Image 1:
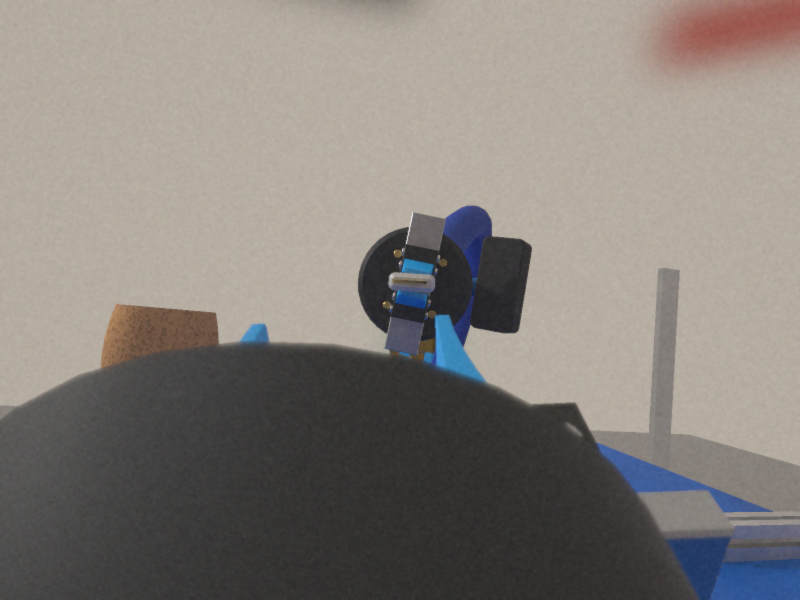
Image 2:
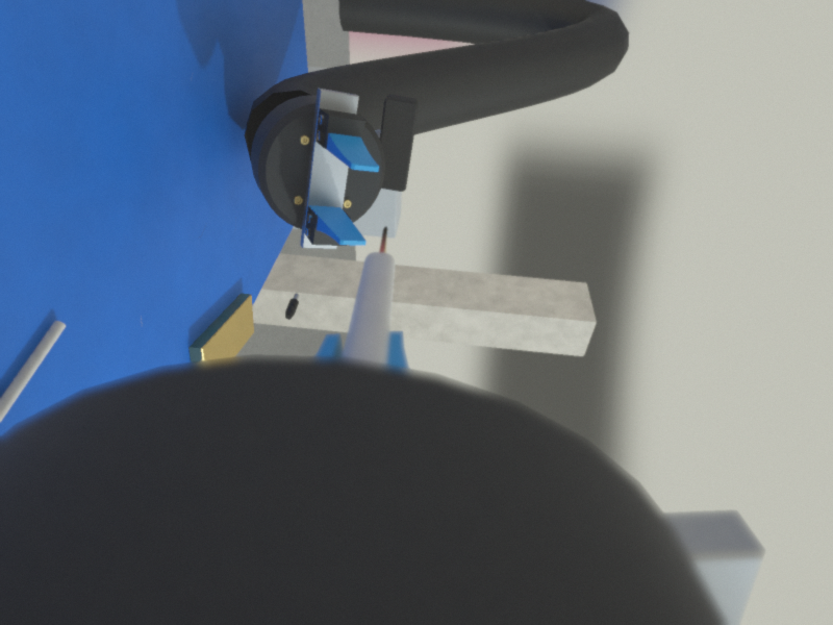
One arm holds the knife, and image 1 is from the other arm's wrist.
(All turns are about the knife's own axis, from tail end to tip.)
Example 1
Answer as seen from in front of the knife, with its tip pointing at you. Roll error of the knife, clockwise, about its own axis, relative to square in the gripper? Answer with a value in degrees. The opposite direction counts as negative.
-8
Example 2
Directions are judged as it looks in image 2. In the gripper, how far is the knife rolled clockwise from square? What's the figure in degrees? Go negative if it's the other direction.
8
